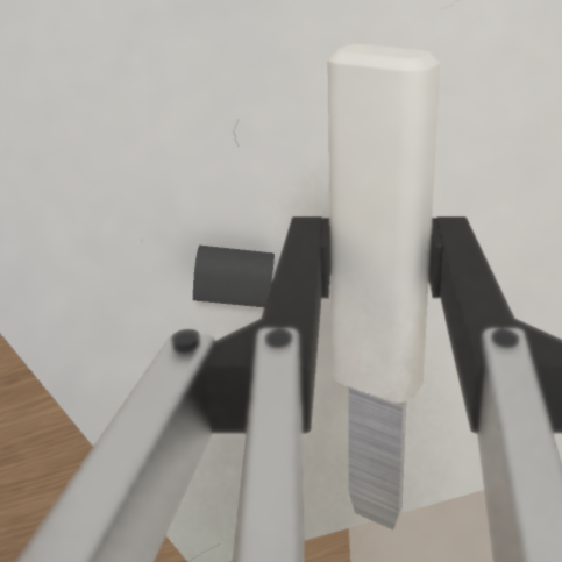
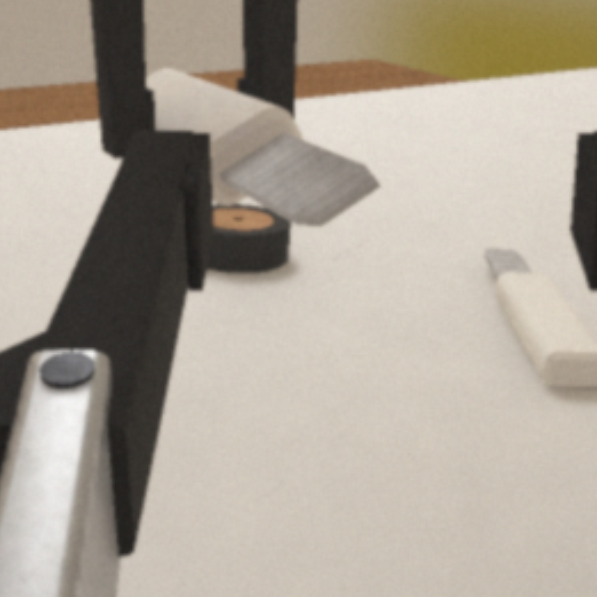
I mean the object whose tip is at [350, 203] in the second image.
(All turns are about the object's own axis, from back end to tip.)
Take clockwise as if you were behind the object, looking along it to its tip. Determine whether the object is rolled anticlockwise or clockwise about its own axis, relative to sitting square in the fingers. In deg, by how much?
28.1° clockwise

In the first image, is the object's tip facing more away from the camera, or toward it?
away

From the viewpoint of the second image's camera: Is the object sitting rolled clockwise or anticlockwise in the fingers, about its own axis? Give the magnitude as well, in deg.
28.1° anticlockwise
